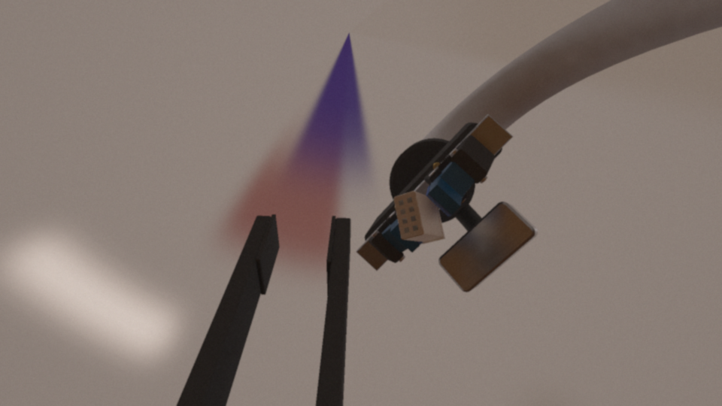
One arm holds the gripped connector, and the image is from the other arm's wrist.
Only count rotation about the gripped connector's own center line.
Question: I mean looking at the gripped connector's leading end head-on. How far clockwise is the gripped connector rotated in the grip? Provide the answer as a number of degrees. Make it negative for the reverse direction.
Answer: 29
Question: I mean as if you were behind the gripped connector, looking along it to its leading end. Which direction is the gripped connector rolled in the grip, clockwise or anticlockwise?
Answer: anticlockwise
